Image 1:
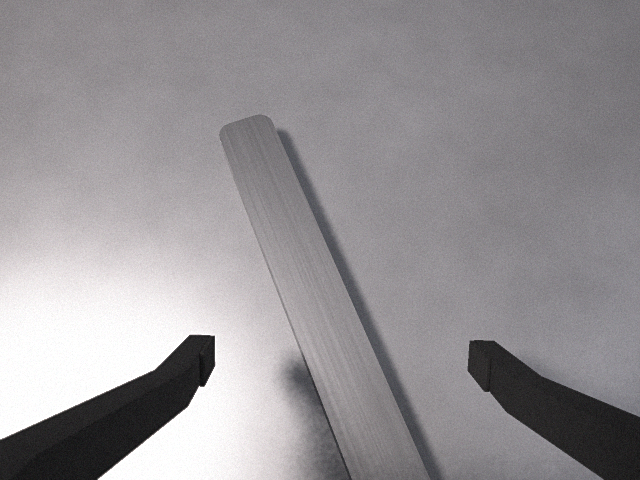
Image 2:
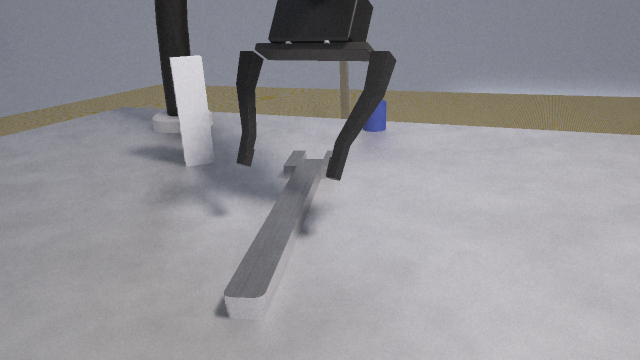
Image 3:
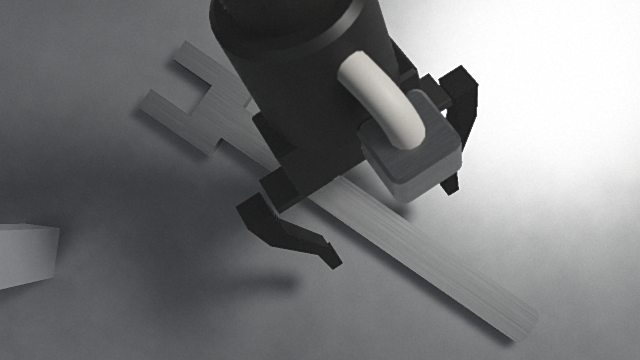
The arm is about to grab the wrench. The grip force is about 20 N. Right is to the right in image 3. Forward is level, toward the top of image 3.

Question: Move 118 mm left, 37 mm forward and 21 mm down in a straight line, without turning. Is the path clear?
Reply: Yes
